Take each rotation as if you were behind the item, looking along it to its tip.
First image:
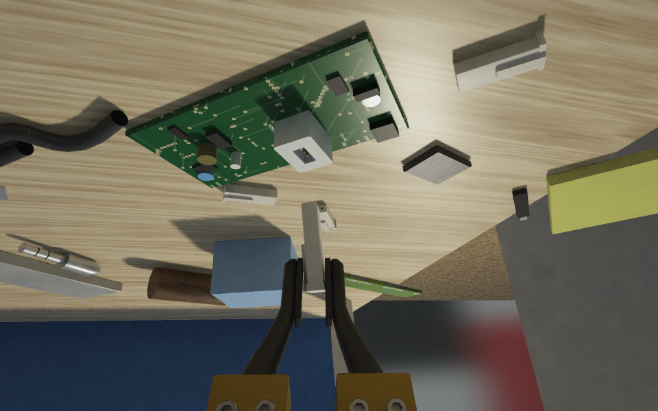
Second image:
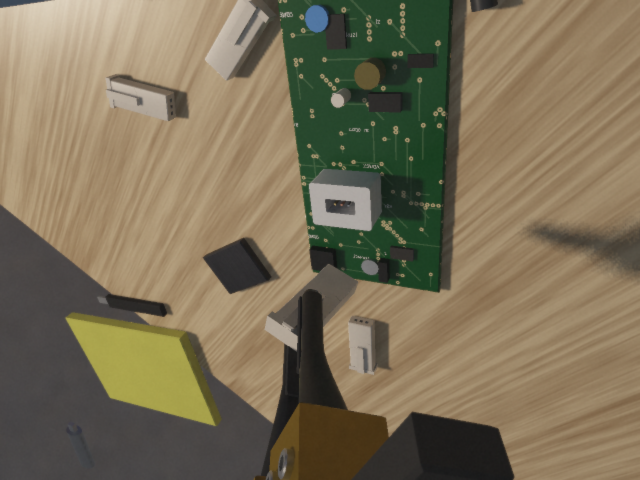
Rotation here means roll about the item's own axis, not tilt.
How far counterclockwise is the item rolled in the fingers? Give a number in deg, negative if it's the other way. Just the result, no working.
+6
